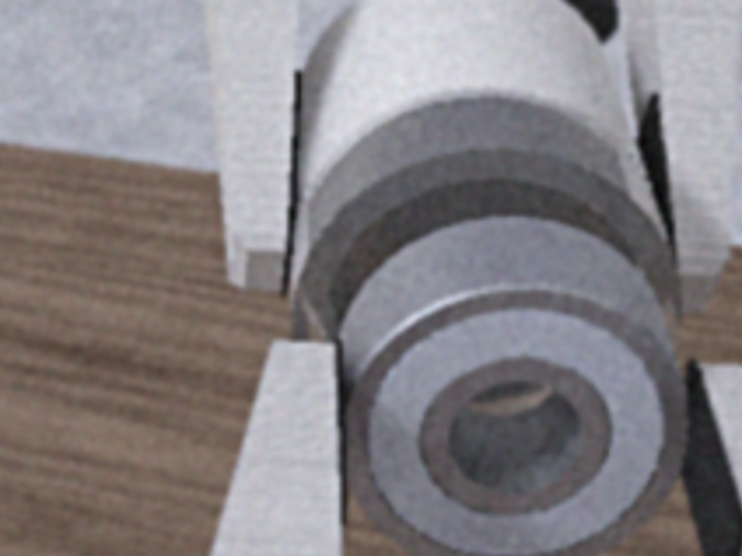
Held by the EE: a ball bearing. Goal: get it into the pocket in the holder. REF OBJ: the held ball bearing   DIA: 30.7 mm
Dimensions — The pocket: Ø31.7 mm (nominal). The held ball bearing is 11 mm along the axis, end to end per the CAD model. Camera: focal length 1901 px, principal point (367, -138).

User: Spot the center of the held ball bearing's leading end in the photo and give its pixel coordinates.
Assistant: (502, 361)
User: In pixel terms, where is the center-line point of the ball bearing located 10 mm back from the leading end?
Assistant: (514, 430)
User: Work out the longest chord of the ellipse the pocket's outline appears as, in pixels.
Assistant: 324
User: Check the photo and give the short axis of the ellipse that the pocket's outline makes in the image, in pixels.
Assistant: 273
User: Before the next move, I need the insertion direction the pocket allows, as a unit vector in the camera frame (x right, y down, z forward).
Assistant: [-0.03, -0.35, 0.94]
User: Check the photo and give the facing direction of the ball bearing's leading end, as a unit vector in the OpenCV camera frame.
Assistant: [-0.04, -0.35, 0.94]
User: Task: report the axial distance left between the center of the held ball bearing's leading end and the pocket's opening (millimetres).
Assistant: 10.1
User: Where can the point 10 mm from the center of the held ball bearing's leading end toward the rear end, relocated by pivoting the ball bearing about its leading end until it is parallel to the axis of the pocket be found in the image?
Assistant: (513, 430)
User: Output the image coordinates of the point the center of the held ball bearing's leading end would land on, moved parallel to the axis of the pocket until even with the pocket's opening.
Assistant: (492, 299)
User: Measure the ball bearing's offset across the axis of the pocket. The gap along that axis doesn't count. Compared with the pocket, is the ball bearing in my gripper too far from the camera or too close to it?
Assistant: It's too close to the camera.
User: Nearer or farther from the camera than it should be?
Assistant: nearer
